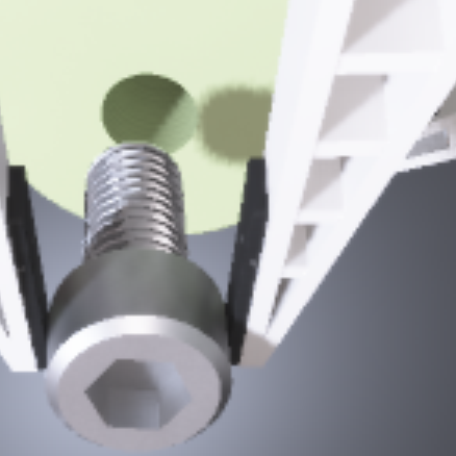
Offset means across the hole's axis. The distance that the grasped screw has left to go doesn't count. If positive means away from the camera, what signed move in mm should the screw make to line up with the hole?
+2.2 mm
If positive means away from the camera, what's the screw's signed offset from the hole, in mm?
-2.2 mm
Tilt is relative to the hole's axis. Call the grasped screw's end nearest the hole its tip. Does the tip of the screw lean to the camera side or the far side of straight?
It leans to the far side, by 7°.
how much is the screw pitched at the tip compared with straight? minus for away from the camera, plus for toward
-7°
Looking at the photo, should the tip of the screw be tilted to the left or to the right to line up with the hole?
To the right.
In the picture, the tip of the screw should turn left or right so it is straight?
right
